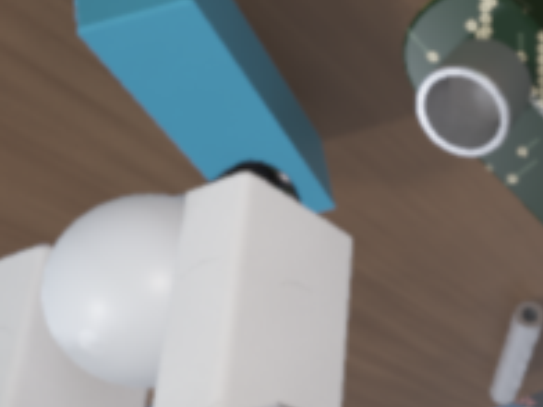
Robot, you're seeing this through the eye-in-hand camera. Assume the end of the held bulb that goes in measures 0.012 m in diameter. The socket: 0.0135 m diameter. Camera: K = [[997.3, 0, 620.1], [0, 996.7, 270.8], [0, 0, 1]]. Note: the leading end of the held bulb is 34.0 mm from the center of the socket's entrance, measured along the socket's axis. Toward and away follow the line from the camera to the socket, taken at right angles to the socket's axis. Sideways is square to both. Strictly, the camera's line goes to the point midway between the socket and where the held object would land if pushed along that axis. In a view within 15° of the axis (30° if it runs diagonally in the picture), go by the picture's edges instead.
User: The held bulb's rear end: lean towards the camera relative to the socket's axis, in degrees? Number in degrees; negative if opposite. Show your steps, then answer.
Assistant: If it were straight, the held bulb would be seen about 43° from end-on
It's seen about 39° from end-on
Its rear end leans 43 - 39 = 4° closer to the camera, so its leading end points farther from the camera
=> 4
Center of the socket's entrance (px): (461, 113)
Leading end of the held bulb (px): (263, 197)
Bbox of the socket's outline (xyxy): [422, 74, 501, 150]
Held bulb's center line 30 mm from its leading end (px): (131, 309)
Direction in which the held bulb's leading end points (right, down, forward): [0.19, -0.48, 0.85]
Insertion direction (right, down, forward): [0.21, -0.55, 0.81]
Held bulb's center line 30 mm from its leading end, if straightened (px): (130, 326)
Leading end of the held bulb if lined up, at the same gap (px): (375, 218)
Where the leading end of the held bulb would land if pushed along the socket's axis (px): (367, 97)
